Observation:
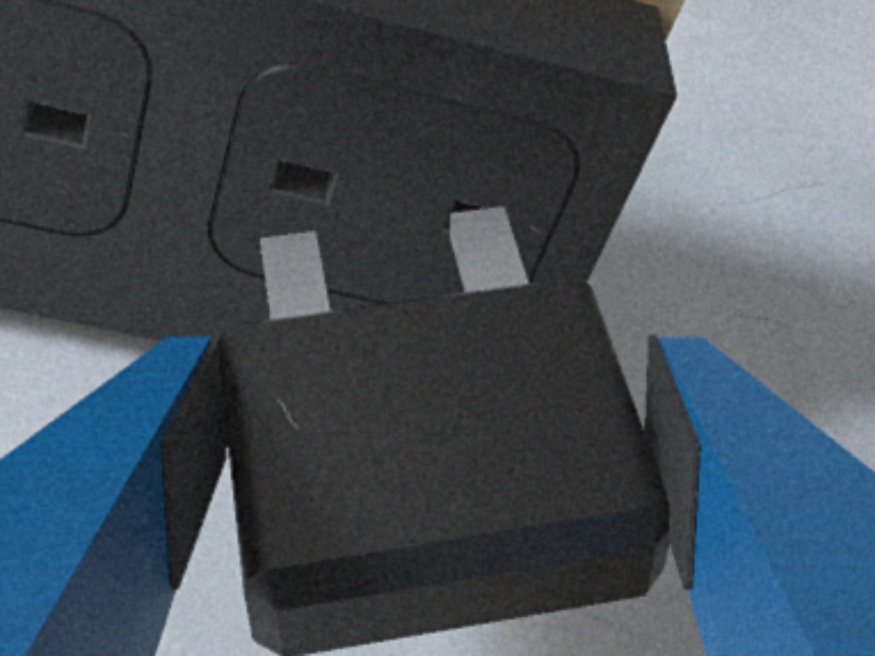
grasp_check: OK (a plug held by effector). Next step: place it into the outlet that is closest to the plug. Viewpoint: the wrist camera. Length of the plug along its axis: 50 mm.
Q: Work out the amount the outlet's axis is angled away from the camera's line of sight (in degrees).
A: 39
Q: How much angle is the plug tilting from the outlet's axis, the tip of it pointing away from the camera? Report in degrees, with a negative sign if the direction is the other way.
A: -4
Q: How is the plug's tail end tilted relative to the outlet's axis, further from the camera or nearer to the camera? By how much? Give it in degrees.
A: 4° further
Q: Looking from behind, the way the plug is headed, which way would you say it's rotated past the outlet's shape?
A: Counterclockwise.
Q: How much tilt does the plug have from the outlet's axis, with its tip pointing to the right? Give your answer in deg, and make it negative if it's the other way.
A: -11
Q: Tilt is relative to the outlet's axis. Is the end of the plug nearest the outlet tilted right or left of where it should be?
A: left
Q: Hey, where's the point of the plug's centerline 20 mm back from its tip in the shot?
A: (413, 361)
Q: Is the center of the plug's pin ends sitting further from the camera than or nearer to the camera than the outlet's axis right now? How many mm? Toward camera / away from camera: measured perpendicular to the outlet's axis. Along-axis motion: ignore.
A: 3.9 mm nearer
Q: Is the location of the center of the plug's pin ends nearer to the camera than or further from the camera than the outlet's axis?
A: Nearer
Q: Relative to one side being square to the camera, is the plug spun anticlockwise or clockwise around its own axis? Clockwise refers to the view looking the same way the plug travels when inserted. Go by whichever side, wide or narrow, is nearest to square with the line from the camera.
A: Clockwise
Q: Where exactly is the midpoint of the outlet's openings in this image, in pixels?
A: (390, 202)
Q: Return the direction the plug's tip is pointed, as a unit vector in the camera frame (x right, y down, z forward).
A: [-0.19, -0.71, 0.68]
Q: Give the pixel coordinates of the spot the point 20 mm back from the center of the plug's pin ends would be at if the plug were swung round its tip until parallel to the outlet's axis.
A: (376, 353)
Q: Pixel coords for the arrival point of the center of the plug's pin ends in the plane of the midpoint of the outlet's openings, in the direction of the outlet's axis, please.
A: (386, 177)
